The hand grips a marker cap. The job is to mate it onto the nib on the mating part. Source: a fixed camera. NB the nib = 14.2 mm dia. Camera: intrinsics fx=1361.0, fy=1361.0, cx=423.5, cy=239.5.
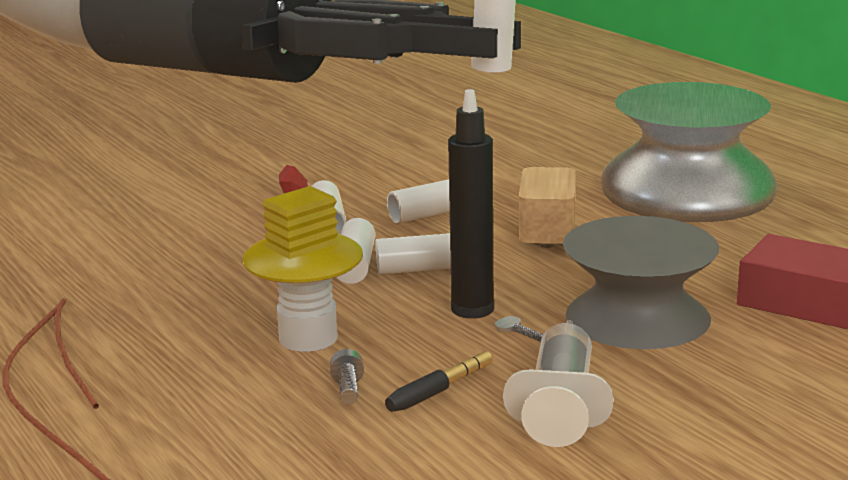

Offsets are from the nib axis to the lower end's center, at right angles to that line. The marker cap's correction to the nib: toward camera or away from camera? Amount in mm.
Toward camera, 9 mm.

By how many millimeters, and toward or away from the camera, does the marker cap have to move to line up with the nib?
9 mm toward the camera.

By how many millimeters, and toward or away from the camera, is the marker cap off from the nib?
9 mm away from the camera.

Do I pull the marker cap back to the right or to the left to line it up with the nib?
left

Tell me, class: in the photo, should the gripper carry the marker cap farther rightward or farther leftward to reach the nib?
It should carry it farther leftward.

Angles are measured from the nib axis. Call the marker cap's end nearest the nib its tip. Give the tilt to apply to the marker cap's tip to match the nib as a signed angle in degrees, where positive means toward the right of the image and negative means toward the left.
+4°

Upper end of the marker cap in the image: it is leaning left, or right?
right
